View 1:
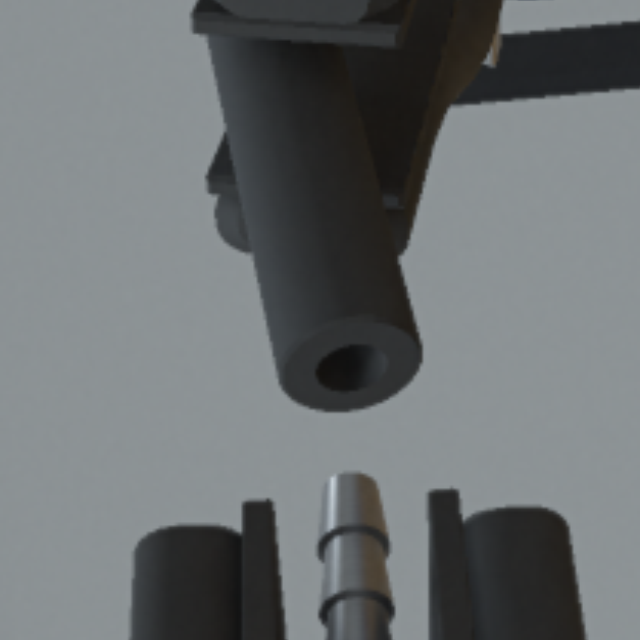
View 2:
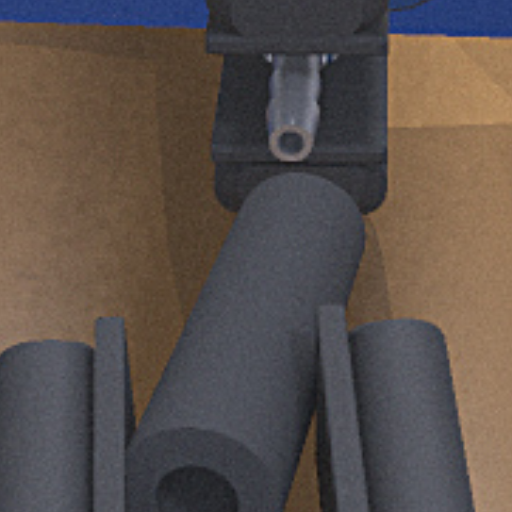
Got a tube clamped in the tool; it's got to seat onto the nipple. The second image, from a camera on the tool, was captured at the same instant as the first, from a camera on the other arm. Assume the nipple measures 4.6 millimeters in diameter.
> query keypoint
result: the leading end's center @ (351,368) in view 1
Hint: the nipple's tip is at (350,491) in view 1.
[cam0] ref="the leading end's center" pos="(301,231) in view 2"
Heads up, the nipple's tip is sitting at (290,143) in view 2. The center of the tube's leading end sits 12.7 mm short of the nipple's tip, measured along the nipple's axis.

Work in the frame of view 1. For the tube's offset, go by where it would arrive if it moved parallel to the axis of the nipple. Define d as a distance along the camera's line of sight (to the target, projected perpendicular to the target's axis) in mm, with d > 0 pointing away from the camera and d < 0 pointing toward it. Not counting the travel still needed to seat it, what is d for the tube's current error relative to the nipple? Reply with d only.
1.3
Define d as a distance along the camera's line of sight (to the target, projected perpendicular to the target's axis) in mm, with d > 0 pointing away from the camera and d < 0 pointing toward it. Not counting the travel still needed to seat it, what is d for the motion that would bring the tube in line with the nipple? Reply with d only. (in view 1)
-1.3
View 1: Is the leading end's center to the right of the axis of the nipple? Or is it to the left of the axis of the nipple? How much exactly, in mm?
Right, 0.5 mm
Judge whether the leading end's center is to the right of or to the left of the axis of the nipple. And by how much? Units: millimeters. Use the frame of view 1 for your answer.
Right, 0.5 mm
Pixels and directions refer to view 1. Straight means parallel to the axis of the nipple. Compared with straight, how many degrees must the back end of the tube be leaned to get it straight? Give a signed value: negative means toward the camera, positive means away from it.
+7°
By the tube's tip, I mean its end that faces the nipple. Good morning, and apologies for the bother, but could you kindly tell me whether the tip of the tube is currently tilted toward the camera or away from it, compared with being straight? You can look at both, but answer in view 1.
Away
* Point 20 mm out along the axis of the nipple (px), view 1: (339,284)
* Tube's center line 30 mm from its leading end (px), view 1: (281,74)
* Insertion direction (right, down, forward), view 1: [0.09, 0.71, -0.70]
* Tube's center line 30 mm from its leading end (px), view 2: (224,429)
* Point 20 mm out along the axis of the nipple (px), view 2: (280,278)
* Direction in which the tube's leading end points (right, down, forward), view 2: [0.12, -0.43, 0.89]
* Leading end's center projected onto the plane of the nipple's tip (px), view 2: (306,148)
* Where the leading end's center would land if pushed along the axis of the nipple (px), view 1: (359,505)
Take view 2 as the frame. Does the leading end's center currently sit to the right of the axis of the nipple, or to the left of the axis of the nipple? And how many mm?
Right, 1.4 mm
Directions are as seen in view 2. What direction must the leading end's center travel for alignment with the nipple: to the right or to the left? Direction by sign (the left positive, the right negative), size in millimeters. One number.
1.4
